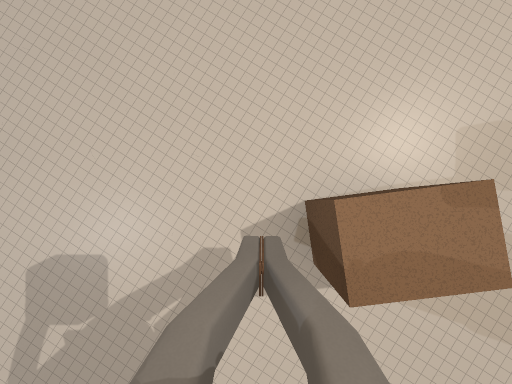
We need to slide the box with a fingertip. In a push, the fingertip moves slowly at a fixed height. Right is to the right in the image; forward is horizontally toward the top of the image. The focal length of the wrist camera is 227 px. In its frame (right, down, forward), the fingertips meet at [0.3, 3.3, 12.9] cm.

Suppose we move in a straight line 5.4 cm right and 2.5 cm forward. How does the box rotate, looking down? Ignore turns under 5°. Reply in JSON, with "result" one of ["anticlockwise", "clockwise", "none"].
{"result": "clockwise"}

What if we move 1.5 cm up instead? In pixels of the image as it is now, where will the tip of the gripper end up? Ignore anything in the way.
[261, 256]

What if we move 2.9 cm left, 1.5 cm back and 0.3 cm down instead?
[211, 275]

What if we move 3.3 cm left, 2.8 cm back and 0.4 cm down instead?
[205, 297]
